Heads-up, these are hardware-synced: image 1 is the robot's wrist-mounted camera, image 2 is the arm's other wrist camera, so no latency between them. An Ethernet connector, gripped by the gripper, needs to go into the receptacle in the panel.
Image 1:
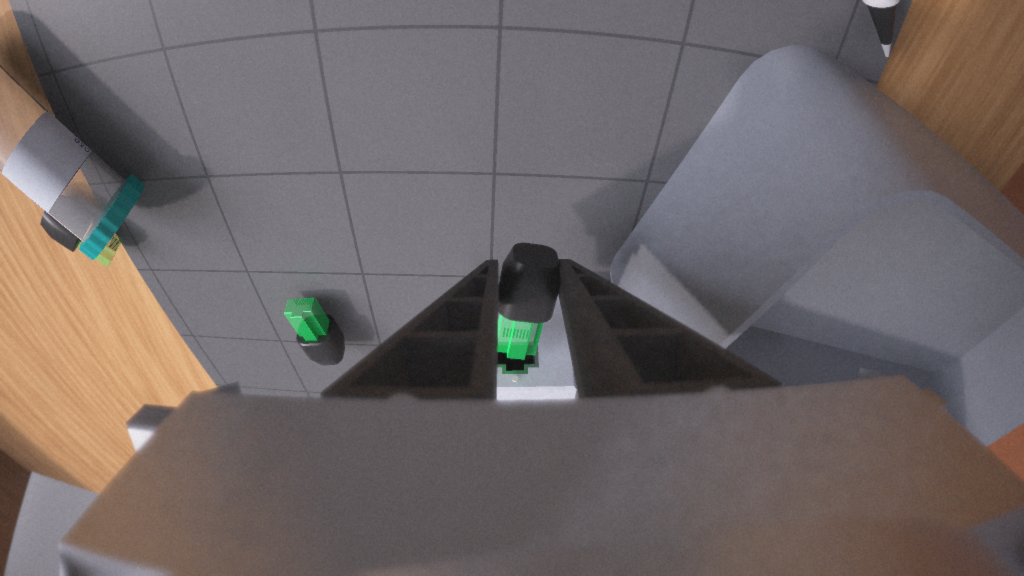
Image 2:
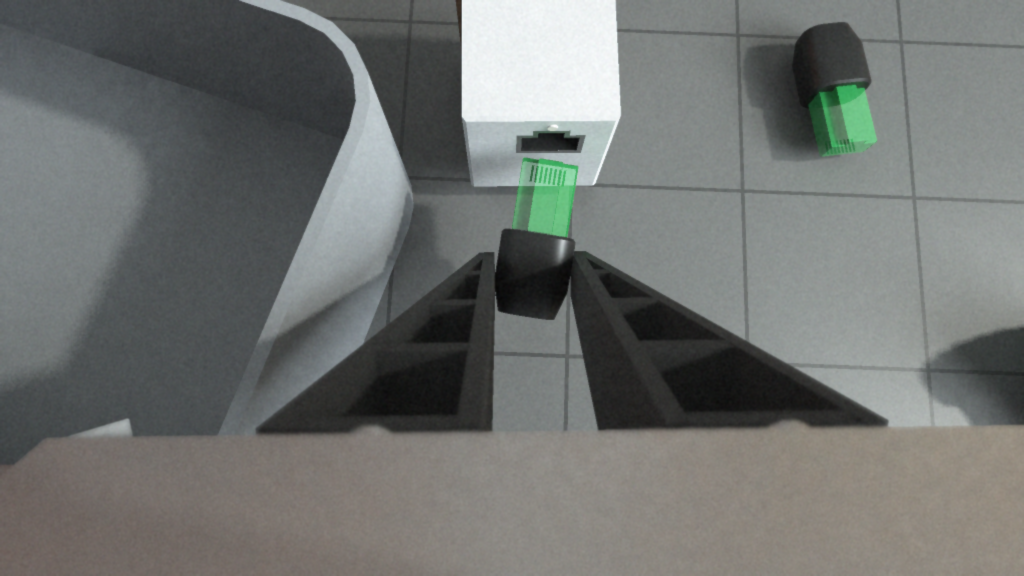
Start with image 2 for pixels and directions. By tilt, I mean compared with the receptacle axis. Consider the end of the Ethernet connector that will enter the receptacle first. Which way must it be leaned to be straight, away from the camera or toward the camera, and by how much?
Away from the camera, 14°
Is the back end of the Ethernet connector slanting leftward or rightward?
It slants leftward.
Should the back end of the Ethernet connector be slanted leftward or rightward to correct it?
It should be slanted rightward.
